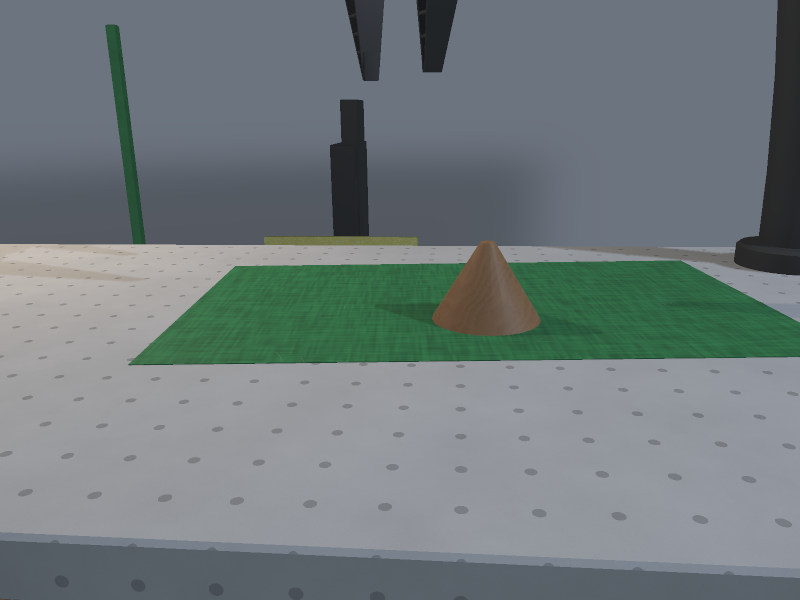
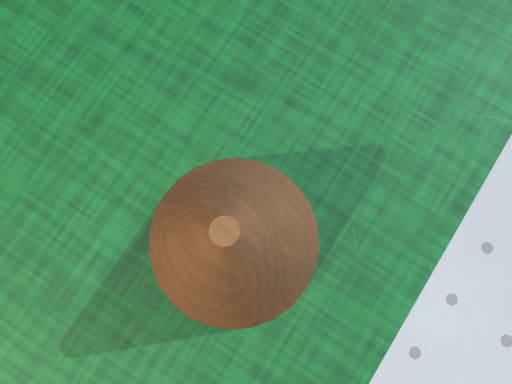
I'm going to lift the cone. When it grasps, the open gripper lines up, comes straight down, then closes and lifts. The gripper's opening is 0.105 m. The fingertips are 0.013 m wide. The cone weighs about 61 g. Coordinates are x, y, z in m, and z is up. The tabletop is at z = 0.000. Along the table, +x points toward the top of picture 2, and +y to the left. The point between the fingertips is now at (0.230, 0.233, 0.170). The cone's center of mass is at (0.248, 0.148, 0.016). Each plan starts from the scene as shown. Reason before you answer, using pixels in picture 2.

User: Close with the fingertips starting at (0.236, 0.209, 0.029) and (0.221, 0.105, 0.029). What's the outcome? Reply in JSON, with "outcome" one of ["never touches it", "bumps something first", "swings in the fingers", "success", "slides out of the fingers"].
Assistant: Open fingertips: (72, 268) and (341, 309)
Their height above the table: 0.029 m
Way in: clear.
The fingers overlap it by 0.011 m from their tips.
They meet a corner or a slope.
That's too steep for friction to hold.
Answer: {"outcome": "slides out of the fingers"}

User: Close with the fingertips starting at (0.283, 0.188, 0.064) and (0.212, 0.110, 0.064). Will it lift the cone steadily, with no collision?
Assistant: Open fingertips: (104, 124) and (348, 347)
Their height above the table: 0.064 m
Way in: clear.
Between the pads: nothing. They close 0.008 m short of it.
Answer: No.
